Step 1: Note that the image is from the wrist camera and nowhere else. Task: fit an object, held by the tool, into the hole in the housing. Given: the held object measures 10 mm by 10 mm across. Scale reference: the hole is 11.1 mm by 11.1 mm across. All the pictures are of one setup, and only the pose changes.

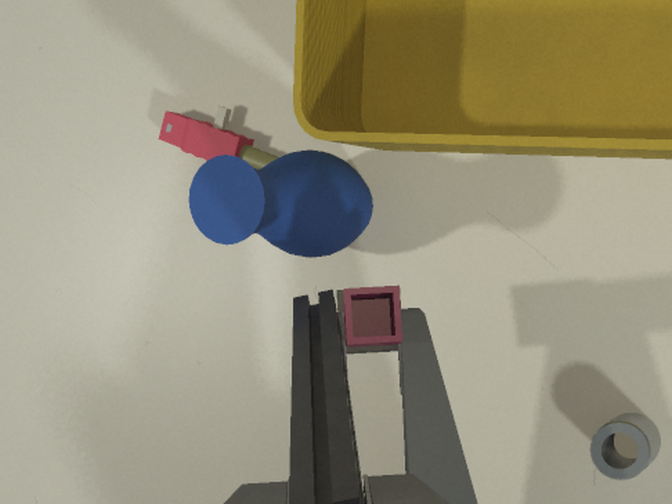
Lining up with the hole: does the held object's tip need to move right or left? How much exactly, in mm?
Right, 14.4 mm

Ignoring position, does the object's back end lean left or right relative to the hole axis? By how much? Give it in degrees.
Right, 1.3°

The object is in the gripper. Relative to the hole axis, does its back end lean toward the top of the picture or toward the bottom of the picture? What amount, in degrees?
Down, 16.9°

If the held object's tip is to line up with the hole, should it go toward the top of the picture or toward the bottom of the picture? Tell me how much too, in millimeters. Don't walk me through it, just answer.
Up, 0.1 mm
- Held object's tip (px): (317, 312)

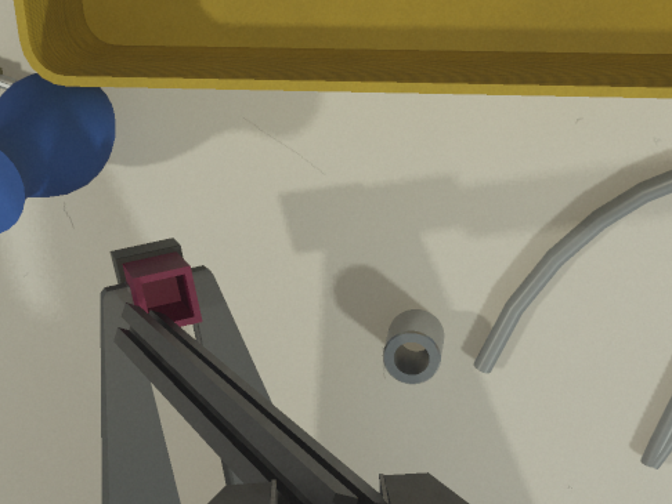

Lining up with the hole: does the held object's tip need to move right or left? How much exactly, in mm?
Right, 8.4 mm

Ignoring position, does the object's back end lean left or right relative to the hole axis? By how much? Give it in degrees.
Right, 4.9°

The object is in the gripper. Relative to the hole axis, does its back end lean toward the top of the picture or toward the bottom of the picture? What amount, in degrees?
Up, 0.4°

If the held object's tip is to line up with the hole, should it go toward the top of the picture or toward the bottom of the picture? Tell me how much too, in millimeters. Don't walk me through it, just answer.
Up, 4.8 mm
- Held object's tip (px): (139, 327)

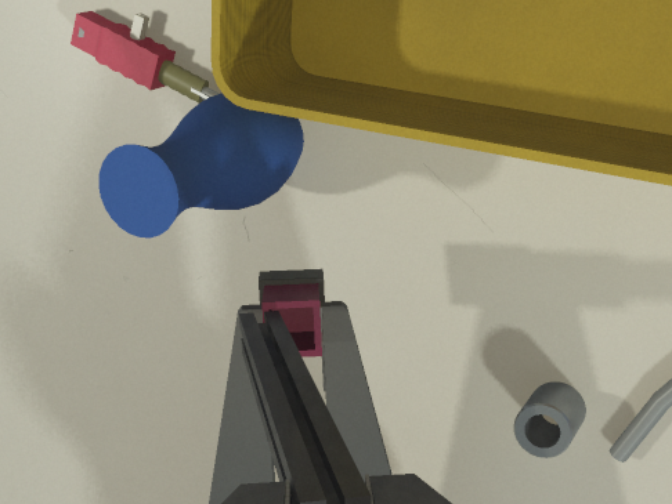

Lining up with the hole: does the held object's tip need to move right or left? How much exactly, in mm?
Right, 8.0 mm

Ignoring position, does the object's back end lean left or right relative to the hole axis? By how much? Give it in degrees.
Right, 6.4°

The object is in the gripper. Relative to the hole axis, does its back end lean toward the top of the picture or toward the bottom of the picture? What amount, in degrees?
Up, 1.9°
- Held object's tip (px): (260, 331)

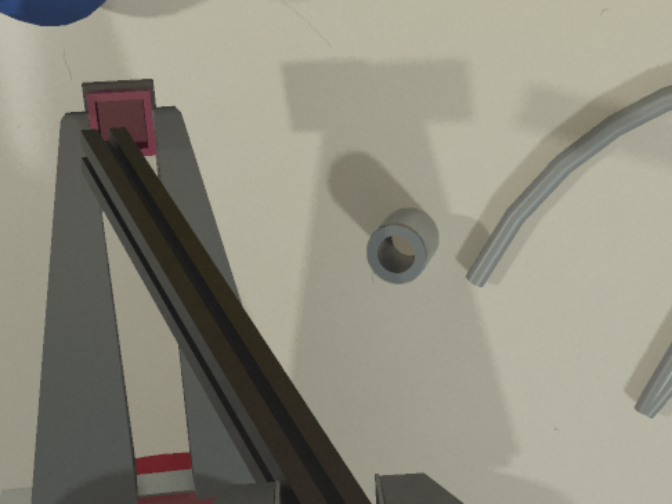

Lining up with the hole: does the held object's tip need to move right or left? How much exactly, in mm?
Right, 4.4 mm

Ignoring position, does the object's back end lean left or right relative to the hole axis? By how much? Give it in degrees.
Right, 14.2°

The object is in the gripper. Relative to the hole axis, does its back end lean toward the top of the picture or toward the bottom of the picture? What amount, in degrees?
Down, 20.1°

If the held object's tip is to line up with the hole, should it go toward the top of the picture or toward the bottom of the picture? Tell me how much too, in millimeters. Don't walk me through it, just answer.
Up, 4.2 mm
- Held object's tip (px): (103, 150)

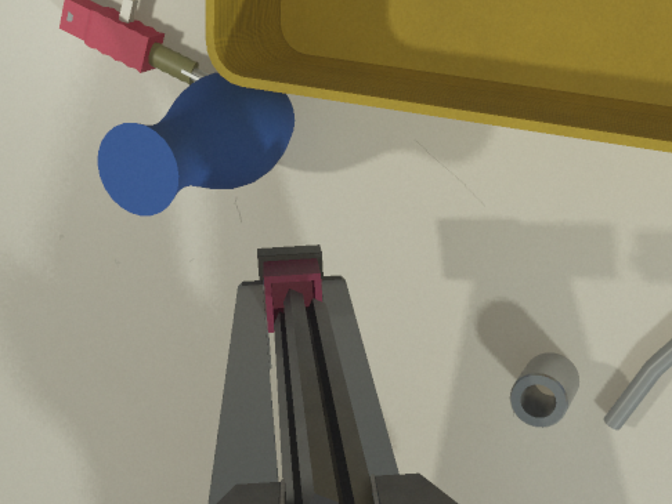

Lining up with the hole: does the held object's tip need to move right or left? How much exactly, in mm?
Left, 1.2 mm

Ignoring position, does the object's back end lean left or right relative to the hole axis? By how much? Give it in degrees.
0.0°

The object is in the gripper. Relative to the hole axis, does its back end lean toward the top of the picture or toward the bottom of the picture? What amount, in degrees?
0.0°

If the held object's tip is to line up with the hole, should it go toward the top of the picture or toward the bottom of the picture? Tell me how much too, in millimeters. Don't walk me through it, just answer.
Up, 1.2 mm
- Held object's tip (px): (299, 314)

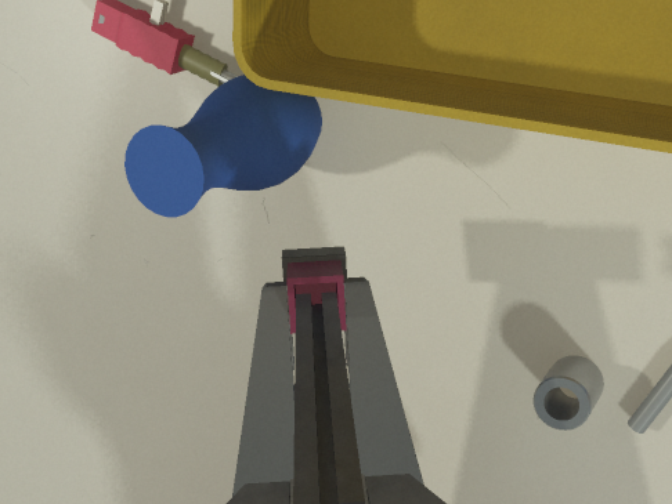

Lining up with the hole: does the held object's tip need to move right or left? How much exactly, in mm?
0.0 mm

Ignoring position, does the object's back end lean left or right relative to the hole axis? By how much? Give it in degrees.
0.0°

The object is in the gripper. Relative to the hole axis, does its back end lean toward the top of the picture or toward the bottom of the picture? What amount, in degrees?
0.0°

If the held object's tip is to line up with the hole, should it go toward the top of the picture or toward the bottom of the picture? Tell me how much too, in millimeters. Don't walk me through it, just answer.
0.0 mm
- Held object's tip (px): (317, 312)

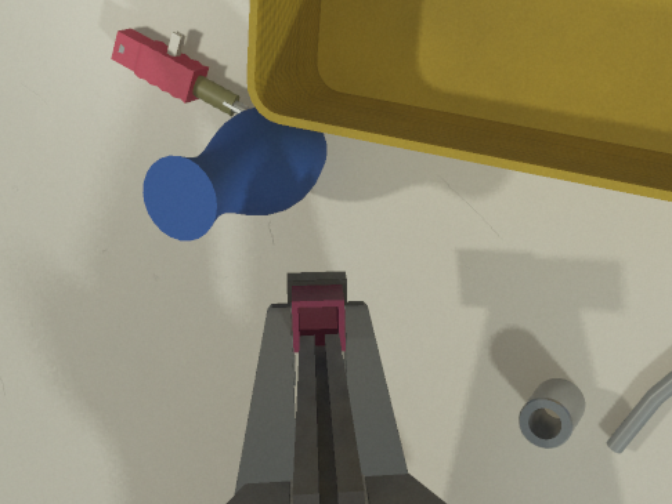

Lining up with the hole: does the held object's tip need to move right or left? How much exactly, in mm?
0.0 mm

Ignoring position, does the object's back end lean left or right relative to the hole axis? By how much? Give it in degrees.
Left, 0.3°

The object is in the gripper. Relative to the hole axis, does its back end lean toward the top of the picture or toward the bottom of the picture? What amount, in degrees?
Up, 4.9°

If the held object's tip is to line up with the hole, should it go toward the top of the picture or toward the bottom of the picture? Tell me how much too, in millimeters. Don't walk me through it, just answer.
Up, 0.3 mm
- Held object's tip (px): (320, 354)

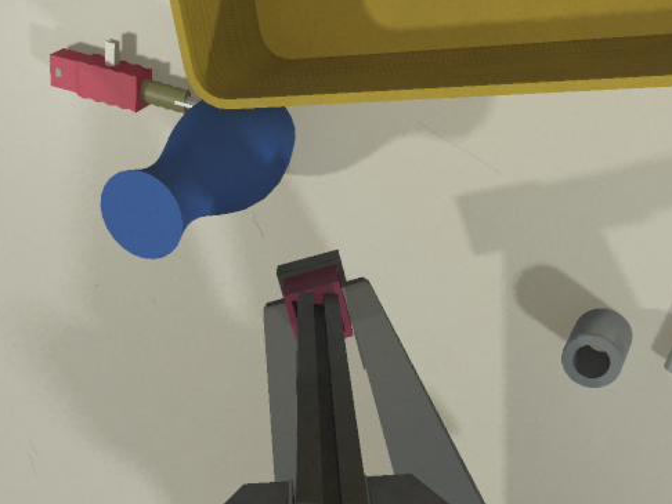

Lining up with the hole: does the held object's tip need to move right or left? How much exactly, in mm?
Right, 0.3 mm

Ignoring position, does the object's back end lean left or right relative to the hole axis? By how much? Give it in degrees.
Left, 0.4°

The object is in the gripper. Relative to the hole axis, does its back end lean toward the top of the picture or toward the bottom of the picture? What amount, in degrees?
Up, 0.5°

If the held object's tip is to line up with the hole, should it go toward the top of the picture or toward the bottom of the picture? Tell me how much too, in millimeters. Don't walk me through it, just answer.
Down, 1.3 mm
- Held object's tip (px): (317, 312)
